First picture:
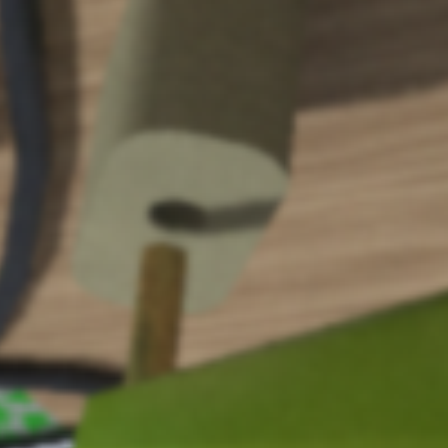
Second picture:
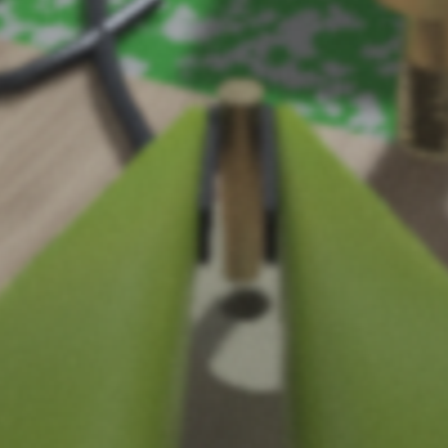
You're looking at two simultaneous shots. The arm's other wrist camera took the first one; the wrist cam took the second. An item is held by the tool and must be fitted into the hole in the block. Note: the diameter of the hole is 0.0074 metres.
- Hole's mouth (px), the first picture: [179, 217]
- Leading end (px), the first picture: [164, 255]
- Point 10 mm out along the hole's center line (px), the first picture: [169, 289]
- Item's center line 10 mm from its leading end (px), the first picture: [156, 327]
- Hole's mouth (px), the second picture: [245, 303]
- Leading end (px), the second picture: [241, 271]
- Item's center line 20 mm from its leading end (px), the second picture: [240, 168]
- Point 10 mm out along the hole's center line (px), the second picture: [246, 253]
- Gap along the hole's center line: 3.9 mm
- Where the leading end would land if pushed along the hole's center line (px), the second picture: [241, 290]
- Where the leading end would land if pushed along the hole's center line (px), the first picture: [168, 227]

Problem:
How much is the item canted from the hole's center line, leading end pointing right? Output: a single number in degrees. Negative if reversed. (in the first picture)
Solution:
-1

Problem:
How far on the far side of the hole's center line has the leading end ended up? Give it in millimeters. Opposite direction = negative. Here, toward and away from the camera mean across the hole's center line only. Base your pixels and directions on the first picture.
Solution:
2.8

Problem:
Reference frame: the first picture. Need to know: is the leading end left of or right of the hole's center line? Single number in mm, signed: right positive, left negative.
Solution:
-1.2

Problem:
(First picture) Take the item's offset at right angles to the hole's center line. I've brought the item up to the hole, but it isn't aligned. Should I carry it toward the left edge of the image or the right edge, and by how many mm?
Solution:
The right edge, 1.2 mm

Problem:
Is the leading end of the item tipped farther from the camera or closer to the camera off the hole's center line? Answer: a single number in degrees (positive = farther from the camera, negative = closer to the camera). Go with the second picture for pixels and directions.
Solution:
1
